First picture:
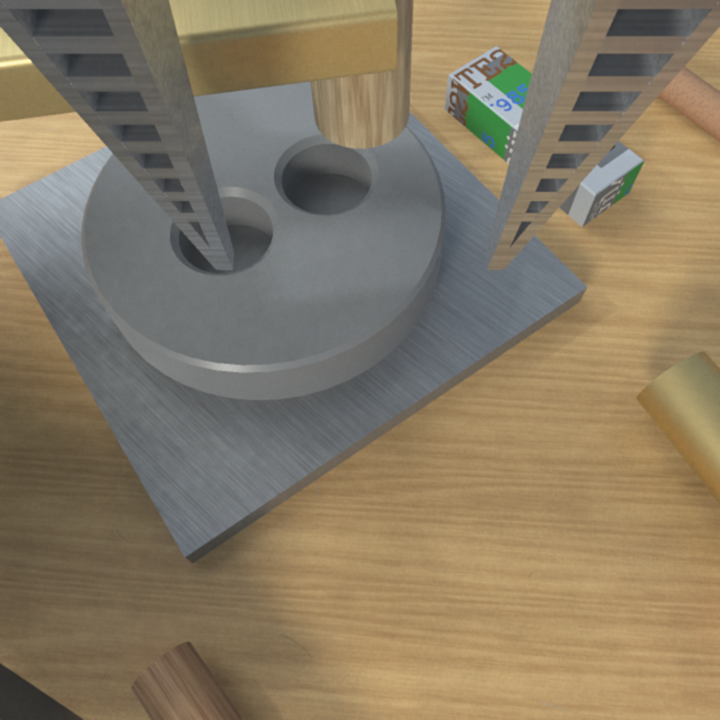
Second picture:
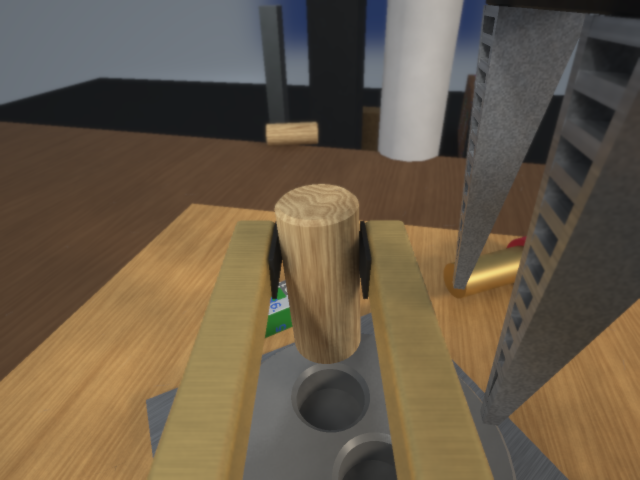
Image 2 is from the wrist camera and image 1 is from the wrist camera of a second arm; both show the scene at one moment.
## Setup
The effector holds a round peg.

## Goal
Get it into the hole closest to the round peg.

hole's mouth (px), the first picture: [326, 173]
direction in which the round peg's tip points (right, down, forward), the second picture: [0.07, 0.83, 0.55]
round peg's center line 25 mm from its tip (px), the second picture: [323, 291]
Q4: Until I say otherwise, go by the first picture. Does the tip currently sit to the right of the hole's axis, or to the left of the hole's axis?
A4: right
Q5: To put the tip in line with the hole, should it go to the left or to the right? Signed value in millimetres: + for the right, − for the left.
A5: -11.0
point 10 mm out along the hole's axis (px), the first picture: [323, 149]
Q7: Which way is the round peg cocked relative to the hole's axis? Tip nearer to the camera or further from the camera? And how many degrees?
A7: 3° nearer
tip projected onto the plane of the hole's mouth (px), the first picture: [363, 166]
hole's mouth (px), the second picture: [330, 394]
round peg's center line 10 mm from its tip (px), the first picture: [360, 87]
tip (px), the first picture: [362, 118]
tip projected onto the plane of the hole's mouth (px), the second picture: [328, 370]
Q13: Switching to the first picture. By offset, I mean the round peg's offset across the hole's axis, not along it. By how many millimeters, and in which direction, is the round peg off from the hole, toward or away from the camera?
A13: 1.7 mm away from the camera
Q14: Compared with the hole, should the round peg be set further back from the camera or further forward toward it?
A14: Further forward
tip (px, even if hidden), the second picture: [327, 339]
